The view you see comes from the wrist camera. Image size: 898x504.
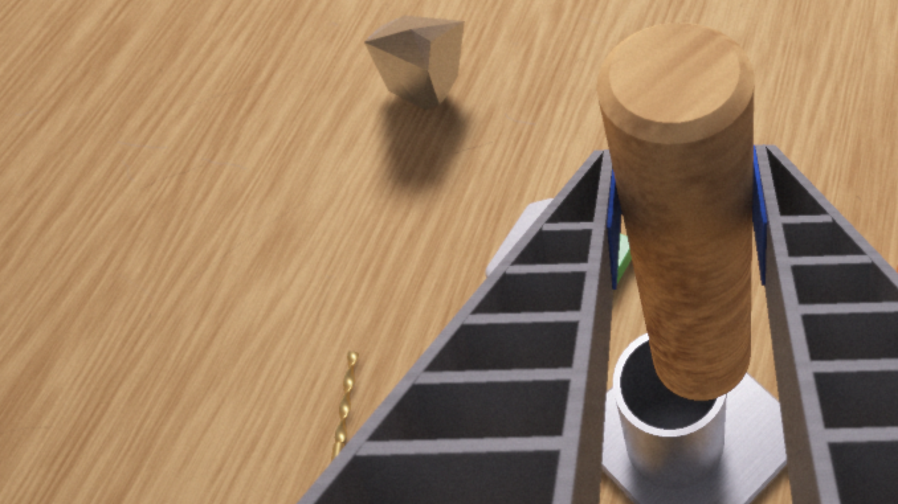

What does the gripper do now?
Swing the held cylinder's rear end 2.1 deg right, pivoting on its leading end. Shift the held cylinder 7.7 mm left and 4.6 mm away from the camera. Then guide it straight in.
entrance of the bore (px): (670, 380)
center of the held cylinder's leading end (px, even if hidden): (701, 357)
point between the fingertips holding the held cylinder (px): (685, 177)
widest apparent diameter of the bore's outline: 101 px
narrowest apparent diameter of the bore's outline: 95 px
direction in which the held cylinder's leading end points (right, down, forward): [0.06, 0.55, 0.83]
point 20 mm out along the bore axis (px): (667, 347)
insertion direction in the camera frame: [0.03, 0.55, 0.83]
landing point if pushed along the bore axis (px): (702, 396)
